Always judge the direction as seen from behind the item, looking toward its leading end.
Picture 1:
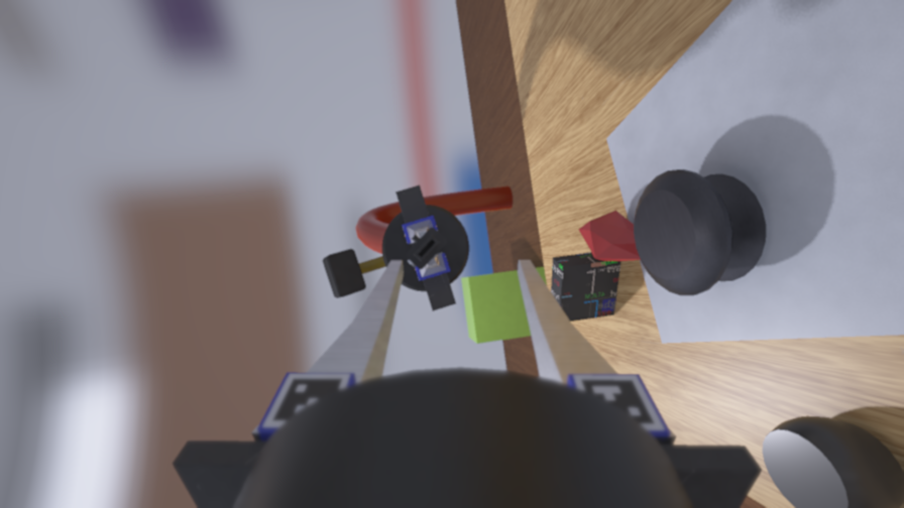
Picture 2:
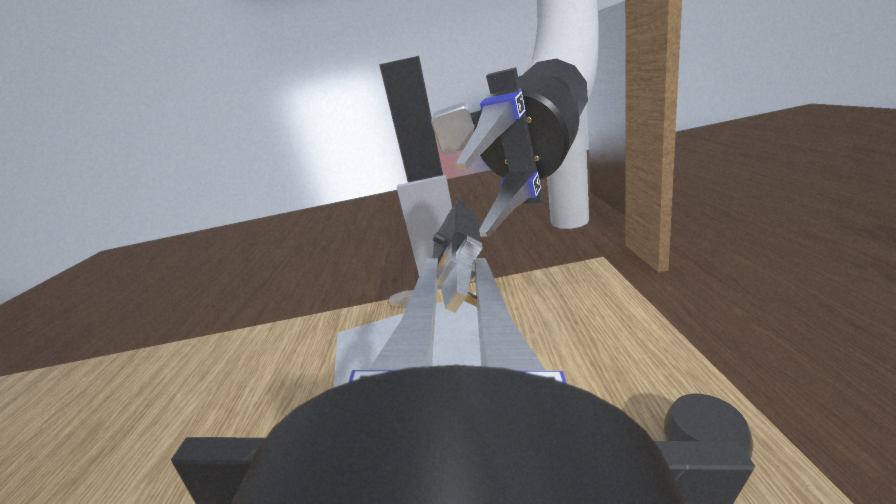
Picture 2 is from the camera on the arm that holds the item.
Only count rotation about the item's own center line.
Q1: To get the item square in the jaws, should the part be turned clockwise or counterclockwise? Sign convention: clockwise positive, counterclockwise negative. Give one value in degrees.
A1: -30
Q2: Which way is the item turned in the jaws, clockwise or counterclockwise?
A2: Clockwise
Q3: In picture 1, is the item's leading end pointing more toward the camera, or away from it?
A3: Toward
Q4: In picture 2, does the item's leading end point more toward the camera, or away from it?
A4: Away
